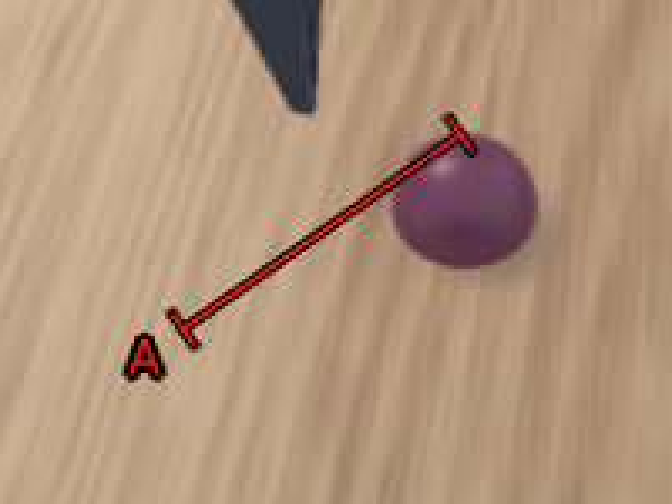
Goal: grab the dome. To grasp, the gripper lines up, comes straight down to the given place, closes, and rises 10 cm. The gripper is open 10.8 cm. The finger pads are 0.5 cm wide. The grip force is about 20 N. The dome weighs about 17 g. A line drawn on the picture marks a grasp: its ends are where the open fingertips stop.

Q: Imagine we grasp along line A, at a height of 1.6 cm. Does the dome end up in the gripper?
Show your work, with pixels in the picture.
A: Open fingertips: (183, 329) and (460, 134)
Way in: a finger hits the dome at (466, 135).
Answer: No
